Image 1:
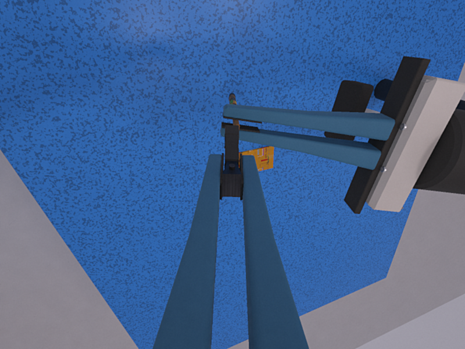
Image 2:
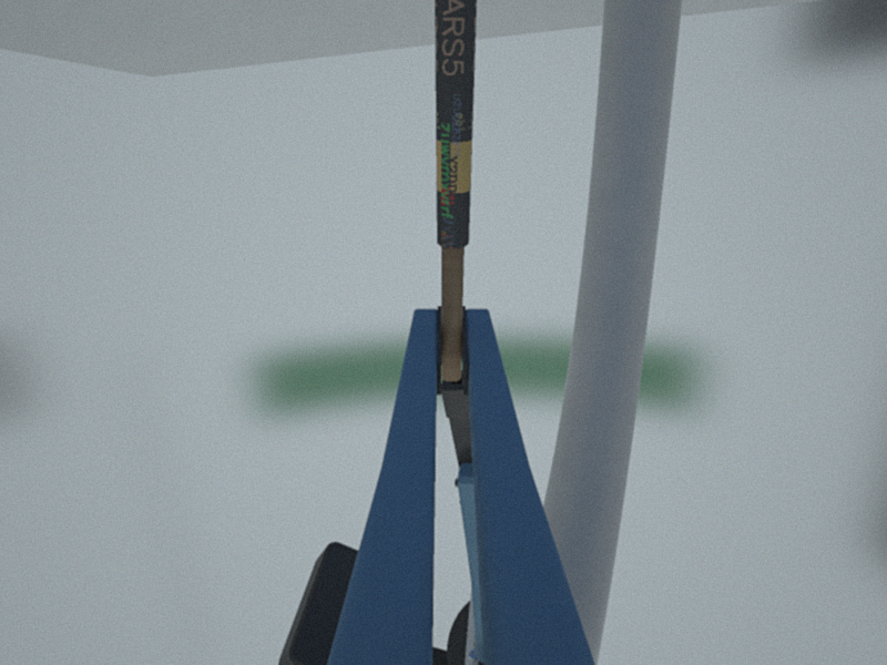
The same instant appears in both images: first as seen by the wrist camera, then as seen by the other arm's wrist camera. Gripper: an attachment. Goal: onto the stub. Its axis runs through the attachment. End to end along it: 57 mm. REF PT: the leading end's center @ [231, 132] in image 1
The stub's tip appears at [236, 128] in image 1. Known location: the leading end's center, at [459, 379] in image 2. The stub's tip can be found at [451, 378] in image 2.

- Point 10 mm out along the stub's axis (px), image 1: [237, 132]
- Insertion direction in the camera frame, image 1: [-0.03, -0.46, 0.89]
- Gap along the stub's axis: 3 mm
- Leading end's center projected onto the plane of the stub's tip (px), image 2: [459, 371]
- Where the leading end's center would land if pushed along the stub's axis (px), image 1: [231, 131]
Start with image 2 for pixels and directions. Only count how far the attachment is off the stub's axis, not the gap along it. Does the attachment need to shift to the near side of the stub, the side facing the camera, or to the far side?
near
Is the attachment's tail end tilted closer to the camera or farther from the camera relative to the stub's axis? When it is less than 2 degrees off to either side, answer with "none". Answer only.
none
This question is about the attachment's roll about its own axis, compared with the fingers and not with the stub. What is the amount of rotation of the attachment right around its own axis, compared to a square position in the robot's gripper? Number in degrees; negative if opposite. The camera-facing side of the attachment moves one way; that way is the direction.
0.0
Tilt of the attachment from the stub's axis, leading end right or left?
Left
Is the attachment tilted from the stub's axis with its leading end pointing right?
No
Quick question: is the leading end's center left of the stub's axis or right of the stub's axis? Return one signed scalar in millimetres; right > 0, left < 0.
2
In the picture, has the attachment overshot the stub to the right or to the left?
It has overshot to the right.
